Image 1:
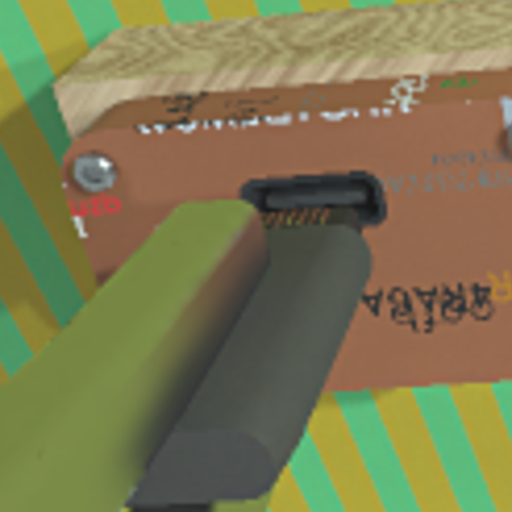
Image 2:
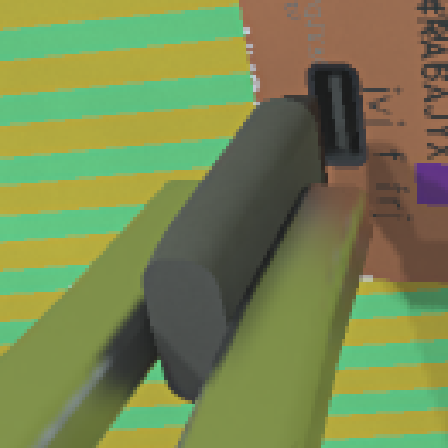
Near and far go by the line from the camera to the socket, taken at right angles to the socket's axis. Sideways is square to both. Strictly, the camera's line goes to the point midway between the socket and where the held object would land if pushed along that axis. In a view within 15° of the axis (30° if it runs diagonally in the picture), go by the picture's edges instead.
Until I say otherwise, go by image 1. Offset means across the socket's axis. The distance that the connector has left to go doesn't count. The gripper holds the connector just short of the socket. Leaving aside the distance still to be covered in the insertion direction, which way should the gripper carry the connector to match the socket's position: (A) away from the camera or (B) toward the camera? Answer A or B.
A
